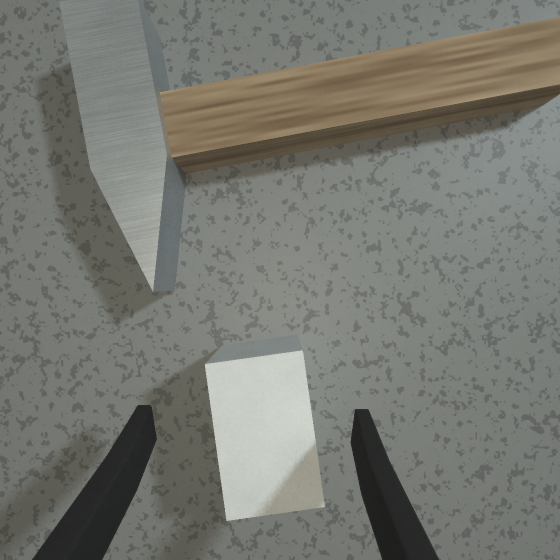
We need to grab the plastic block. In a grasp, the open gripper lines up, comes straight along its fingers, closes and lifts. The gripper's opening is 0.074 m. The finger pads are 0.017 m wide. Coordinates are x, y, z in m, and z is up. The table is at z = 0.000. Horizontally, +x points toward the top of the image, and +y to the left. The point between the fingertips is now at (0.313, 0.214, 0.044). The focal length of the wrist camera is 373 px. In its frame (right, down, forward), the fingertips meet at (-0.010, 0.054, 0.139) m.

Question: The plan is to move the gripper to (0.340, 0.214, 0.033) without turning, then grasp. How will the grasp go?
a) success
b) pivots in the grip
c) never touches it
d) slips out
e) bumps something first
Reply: a

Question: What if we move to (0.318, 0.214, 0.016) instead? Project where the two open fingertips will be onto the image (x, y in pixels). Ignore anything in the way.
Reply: (175, 389) and (340, 392)

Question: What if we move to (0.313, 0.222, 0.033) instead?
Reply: (141, 413) and (325, 416)

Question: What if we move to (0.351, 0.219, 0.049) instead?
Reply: (136, 323) and (341, 327)

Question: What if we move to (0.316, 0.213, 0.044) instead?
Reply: (156, 415) and (355, 419)

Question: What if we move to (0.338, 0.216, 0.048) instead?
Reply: (144, 357) and (348, 361)

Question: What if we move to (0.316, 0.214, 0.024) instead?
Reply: (170, 397) and (343, 400)

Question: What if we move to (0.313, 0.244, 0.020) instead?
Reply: (105, 402) and (273, 405)
